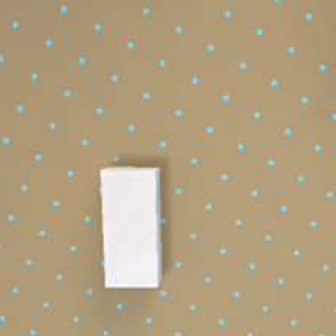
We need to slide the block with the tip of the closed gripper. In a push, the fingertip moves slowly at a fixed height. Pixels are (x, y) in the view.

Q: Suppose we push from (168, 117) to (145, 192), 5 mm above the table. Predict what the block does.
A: It slides along with almost no turn.
